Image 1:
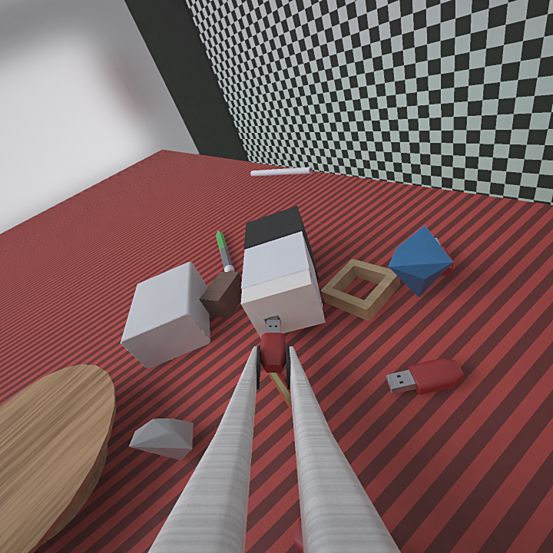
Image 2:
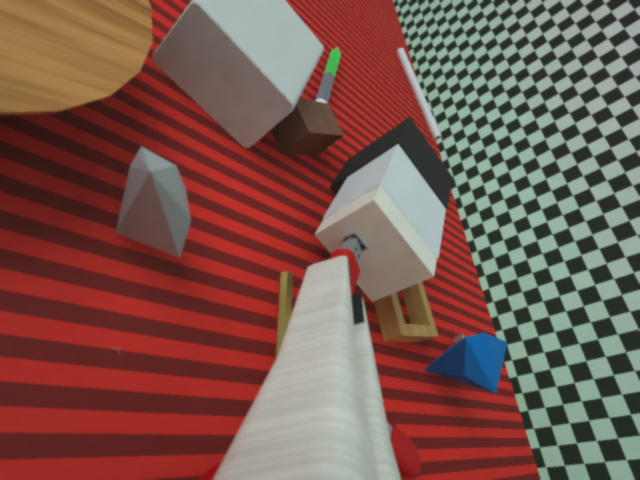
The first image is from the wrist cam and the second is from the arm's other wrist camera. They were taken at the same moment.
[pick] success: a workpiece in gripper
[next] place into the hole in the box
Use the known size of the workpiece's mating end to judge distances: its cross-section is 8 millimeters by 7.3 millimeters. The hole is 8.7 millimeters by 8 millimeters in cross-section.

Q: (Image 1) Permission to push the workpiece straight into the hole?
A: No. Tilt the workpiece's rear end 4° away from the camera, pivoting on its tip. Roll it 20° counterclockwise, as seen from its rear end. Then slide it straight in.
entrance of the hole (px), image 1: [273, 321]
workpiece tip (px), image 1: [273, 324]
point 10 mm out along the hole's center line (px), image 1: [273, 333]
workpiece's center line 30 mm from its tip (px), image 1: [273, 362]
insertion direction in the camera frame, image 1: [-0.02, -0.62, 0.78]
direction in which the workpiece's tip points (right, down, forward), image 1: [0.00, -0.57, 0.82]
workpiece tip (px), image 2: [351, 246]
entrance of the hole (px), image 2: [353, 244]
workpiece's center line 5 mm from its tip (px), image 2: [349, 253]
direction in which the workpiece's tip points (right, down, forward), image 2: [0.26, -0.52, 0.81]
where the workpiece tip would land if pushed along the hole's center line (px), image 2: [353, 244]
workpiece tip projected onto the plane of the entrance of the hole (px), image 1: [273, 321]
